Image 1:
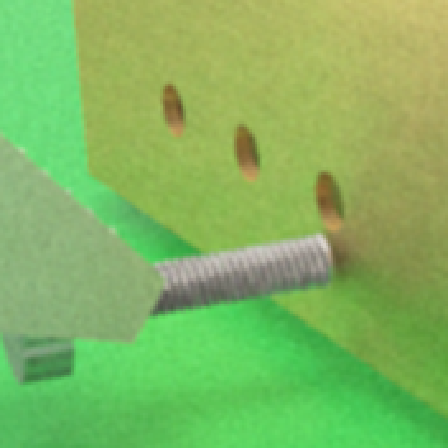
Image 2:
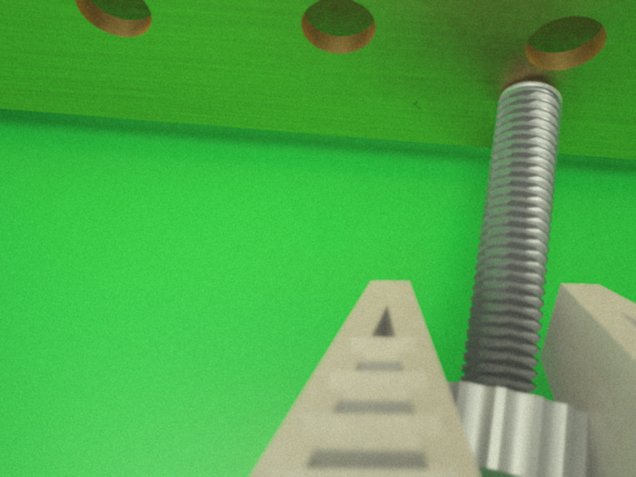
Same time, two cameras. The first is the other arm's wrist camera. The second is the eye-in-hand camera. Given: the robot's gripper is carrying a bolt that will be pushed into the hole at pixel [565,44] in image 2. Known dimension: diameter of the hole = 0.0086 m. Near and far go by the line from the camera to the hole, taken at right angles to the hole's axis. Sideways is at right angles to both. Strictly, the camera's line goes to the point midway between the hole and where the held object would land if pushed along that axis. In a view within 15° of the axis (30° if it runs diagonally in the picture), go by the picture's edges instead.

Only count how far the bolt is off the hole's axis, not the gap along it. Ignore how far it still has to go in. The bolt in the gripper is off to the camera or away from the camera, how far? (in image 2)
Away from the camera, 8.2 mm.
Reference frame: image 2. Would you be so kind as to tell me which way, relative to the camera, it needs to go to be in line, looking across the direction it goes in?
Toward the camera
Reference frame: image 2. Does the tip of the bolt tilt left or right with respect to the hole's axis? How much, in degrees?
8.3° right
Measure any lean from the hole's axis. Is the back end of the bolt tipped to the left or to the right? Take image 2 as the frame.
left
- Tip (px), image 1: [324, 260]
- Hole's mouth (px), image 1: [329, 200]
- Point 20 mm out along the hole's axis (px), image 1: [201, 224]
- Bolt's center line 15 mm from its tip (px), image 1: [225, 278]
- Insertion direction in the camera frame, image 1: [0.83, -0.25, 0.49]
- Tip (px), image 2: [530, 99]
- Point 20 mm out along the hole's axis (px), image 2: [581, 197]
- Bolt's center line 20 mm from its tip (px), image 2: [514, 238]
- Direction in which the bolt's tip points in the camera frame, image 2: [0.22, -0.90, 0.37]
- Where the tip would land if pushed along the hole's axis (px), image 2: [530, 95]
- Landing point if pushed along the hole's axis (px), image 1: [328, 260]
